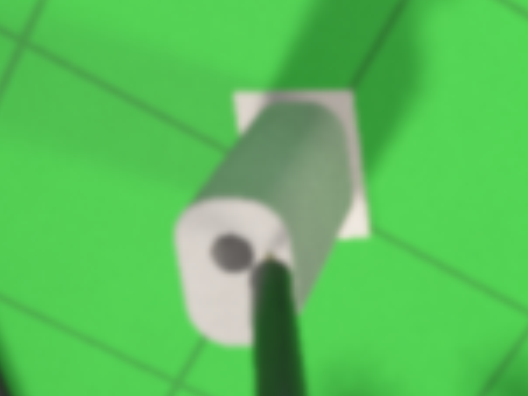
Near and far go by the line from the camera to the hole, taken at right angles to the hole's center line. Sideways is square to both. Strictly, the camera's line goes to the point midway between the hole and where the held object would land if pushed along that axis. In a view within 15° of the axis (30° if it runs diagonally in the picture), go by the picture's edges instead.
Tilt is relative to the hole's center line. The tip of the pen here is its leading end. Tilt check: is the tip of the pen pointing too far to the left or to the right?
left
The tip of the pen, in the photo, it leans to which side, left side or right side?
left
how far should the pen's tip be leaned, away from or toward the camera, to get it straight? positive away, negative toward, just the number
-14.1°
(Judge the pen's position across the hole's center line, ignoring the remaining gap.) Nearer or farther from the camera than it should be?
nearer
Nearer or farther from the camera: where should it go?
farther
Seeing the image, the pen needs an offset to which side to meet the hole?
The left
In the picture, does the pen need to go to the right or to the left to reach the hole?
It needs to go to the left.
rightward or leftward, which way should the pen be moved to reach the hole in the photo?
leftward
